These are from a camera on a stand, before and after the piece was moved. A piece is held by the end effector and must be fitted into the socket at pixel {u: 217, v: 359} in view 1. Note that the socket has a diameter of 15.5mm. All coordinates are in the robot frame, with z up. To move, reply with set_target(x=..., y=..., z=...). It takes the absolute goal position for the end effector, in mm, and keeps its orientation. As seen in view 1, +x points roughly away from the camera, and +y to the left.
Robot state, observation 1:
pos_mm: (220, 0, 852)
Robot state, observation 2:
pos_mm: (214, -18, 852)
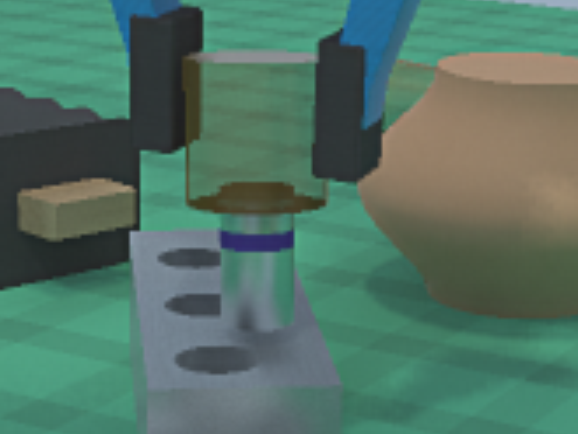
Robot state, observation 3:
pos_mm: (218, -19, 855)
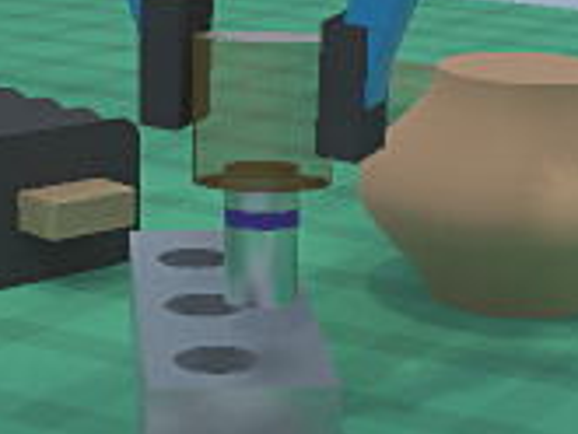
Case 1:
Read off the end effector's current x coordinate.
218 mm
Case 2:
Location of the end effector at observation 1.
(220, 0, 852)
